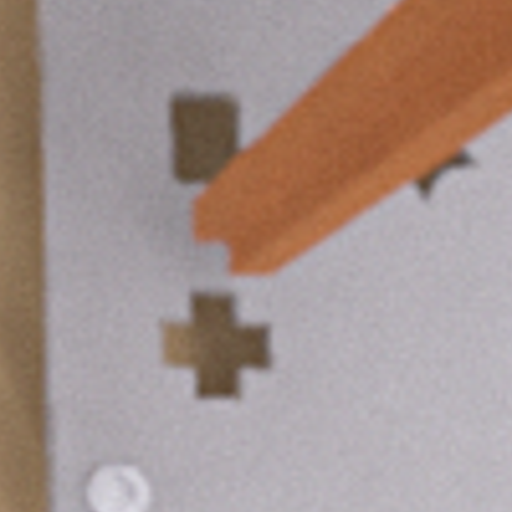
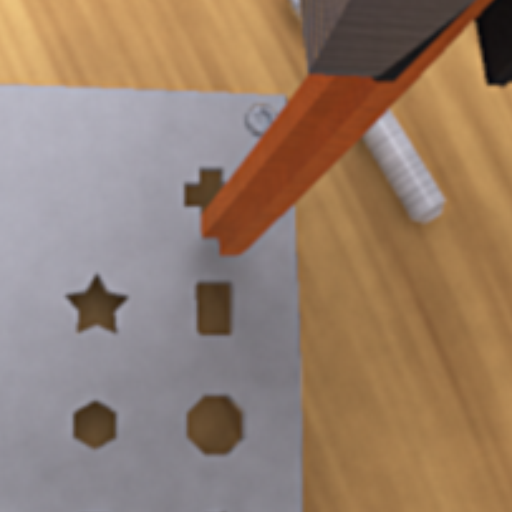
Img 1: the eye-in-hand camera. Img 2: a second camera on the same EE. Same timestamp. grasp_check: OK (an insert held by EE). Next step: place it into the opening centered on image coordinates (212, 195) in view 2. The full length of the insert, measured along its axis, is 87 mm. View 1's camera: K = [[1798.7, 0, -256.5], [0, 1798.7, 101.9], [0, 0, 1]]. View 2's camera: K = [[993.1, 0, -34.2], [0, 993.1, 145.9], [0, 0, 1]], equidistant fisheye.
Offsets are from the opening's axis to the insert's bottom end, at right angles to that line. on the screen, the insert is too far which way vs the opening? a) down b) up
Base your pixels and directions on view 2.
a
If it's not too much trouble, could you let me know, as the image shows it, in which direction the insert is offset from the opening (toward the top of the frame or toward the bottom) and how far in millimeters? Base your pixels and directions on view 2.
Toward the bottom of the frame, 8 mm
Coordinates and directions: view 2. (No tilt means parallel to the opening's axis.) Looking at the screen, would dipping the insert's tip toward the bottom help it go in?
No
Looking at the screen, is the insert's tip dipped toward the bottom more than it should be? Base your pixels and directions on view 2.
Yes
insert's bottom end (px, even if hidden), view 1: (244, 224)
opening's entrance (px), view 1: (216, 344)
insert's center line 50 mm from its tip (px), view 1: (459, 49)
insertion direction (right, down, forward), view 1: [0.00, 0.32, 0.95]
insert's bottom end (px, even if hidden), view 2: (227, 228)
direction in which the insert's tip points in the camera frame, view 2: [-0.01, 0.36, 0.93]
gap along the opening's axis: 10 mm
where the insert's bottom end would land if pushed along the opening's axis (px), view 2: (212, 243)
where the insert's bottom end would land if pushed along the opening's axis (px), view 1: (214, 253)
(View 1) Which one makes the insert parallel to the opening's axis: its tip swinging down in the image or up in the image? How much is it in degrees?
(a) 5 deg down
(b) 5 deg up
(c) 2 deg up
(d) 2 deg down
d
